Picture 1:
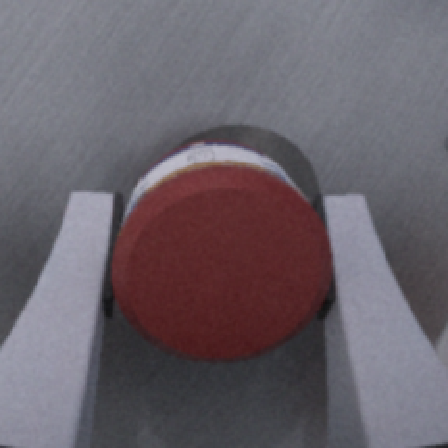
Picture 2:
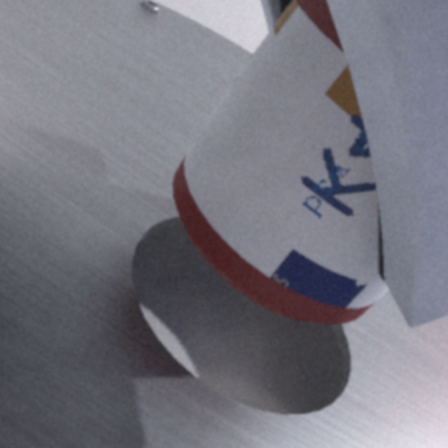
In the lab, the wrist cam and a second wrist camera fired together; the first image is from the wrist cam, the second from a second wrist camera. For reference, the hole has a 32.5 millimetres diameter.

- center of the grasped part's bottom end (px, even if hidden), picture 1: [212, 216]
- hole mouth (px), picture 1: [234, 206]
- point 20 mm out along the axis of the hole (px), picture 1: [243, 235]
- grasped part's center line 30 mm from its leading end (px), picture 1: [222, 269]
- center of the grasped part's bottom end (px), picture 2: [269, 242]
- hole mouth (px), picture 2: [249, 305]
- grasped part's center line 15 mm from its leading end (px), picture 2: [340, 152]
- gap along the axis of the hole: 7 mm
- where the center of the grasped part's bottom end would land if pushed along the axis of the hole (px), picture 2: [240, 280]
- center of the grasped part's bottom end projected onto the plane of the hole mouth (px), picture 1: [210, 207]
